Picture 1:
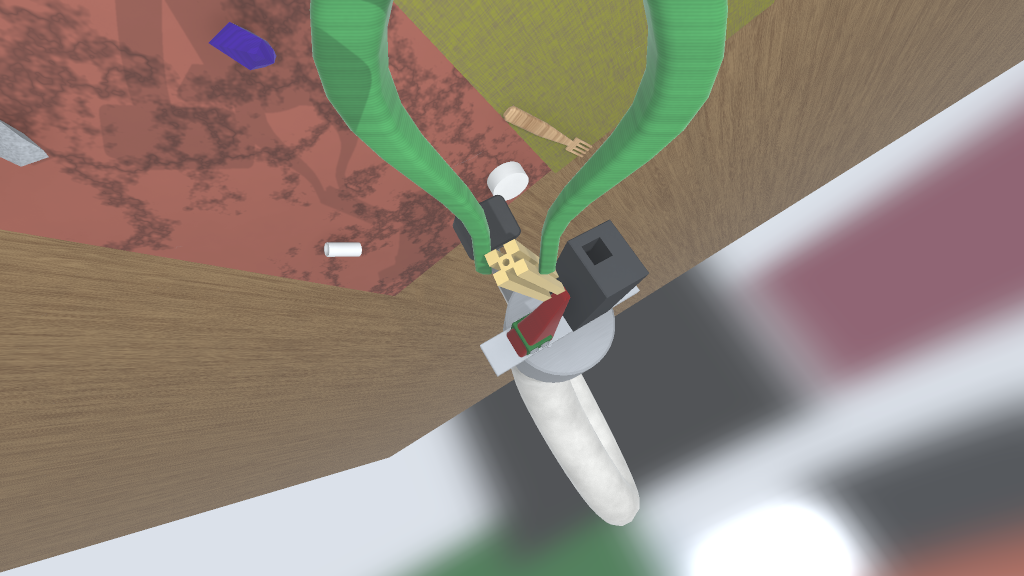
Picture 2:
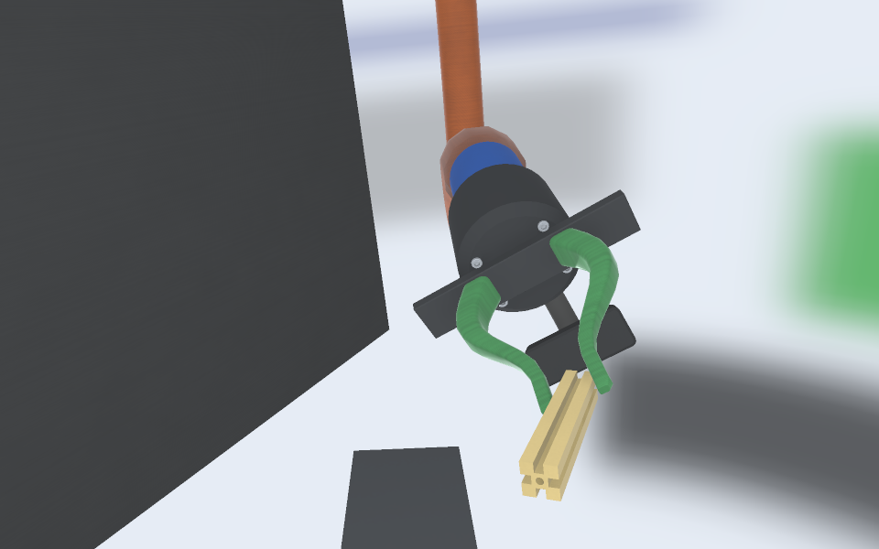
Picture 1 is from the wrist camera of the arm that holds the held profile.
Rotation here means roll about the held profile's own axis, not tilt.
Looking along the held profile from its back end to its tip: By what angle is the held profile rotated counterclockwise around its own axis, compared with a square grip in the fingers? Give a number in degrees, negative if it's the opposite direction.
+24.5
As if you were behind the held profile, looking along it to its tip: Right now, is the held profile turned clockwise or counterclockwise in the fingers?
counterclockwise
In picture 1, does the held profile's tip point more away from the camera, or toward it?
away
